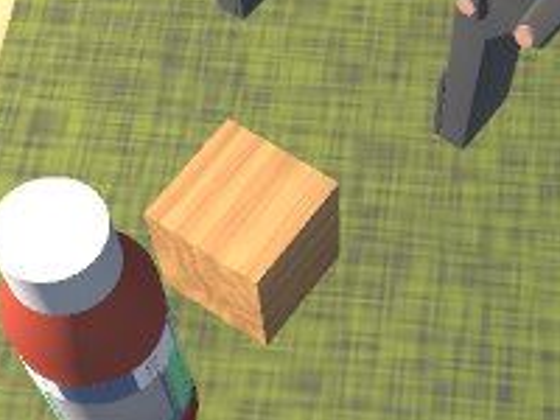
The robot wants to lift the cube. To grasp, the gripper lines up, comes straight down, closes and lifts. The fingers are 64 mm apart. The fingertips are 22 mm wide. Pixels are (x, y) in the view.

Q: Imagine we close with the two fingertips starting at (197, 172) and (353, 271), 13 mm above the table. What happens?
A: It's held firmly, and lifts cleanly.
